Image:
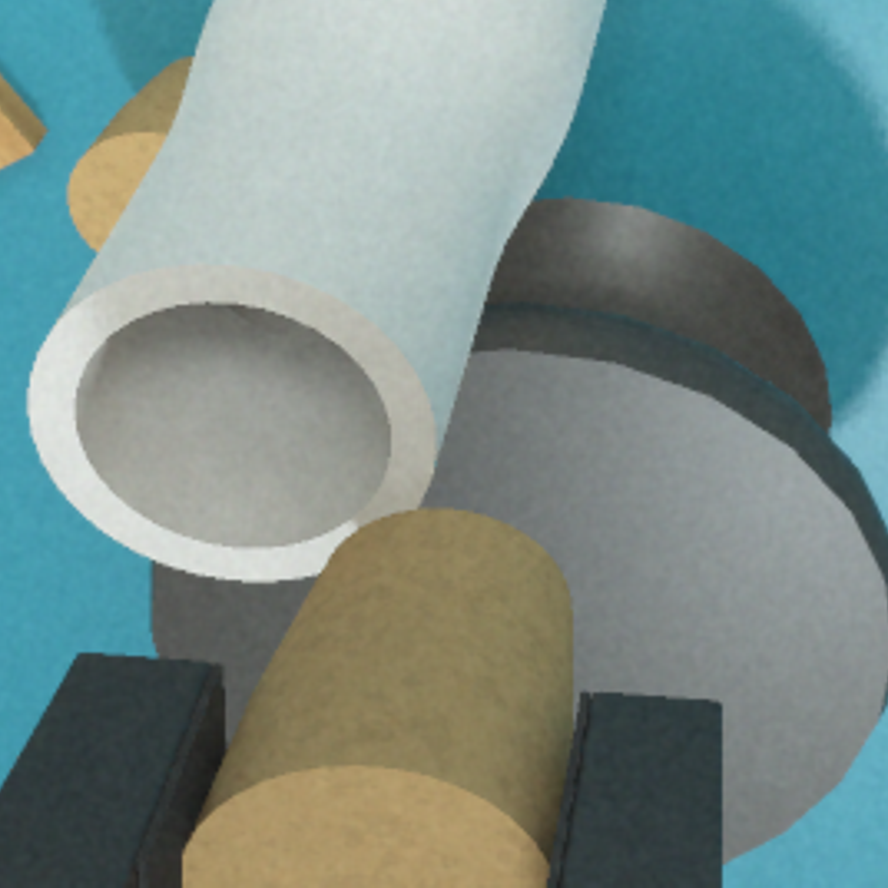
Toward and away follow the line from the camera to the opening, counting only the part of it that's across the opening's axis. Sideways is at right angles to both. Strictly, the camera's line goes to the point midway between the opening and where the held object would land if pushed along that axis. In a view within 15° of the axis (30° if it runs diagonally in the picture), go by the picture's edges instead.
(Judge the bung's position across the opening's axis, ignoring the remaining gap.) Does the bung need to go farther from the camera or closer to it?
Closer to the camera, by 4 mm.
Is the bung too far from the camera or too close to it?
Too far from the camera, by 4 mm.
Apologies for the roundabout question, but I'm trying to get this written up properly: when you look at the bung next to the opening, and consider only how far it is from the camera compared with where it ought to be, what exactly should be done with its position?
Move it closer to the camera
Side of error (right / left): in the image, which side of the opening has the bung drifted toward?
Right
